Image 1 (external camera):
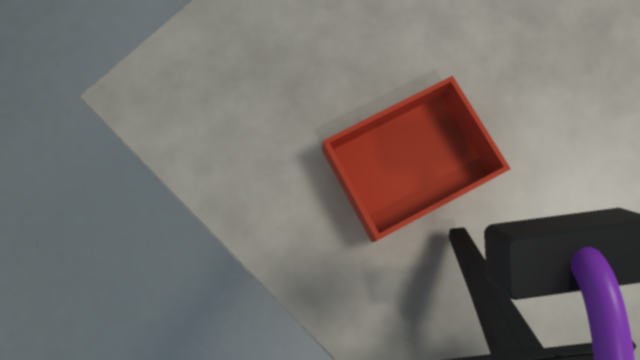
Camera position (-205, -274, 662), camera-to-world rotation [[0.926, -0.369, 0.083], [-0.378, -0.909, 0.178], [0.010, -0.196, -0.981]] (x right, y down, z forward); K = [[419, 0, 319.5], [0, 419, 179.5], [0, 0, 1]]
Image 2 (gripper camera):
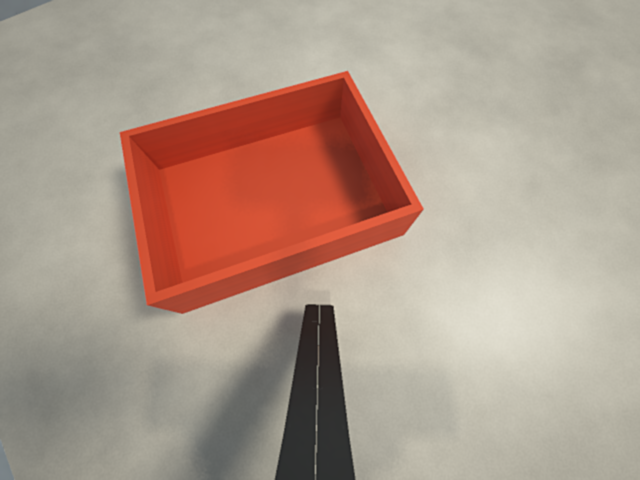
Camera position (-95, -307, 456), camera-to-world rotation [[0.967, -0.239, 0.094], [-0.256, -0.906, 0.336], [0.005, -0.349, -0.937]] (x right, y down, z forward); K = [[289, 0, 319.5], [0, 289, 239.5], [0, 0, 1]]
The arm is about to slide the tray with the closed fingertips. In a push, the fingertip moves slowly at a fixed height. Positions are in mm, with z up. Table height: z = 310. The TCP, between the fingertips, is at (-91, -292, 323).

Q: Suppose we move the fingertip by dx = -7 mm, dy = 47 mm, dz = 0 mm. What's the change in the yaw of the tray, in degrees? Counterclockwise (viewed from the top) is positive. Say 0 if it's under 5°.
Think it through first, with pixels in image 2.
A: The push goes from (319, 310) to (282, 221).
In image 2, it goes mostly up.
The center of mass is at (270, 191).
The push's line passes through the center of mass.
Pushing up, through the center of mass, slides it with almost no turn.
Answer: 0
